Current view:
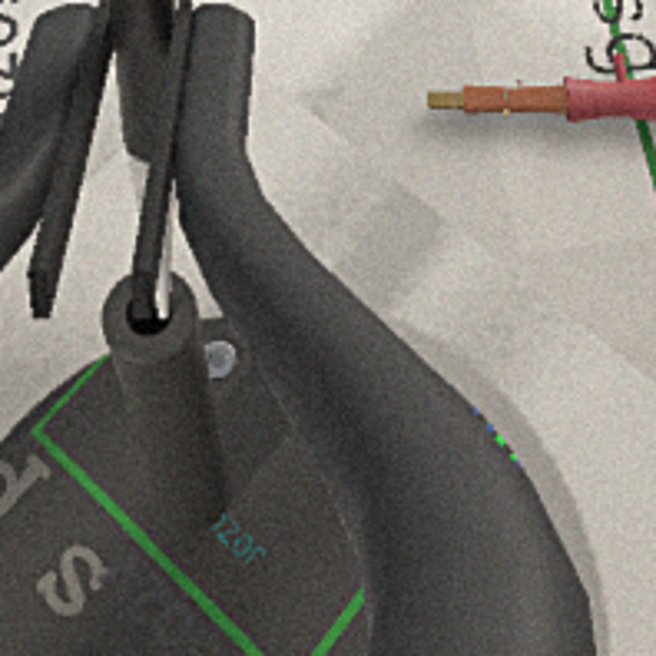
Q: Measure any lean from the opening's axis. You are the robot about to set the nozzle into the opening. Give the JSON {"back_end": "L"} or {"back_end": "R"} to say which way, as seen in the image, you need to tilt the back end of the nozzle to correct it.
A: {"back_end": "L"}
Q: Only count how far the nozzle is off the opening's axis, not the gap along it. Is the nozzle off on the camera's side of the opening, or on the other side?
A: the camera's side
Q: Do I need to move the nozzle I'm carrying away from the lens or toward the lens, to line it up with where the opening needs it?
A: I need to move it away from the lens.
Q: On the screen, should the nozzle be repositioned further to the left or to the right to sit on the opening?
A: It should be repositioned further to the left.
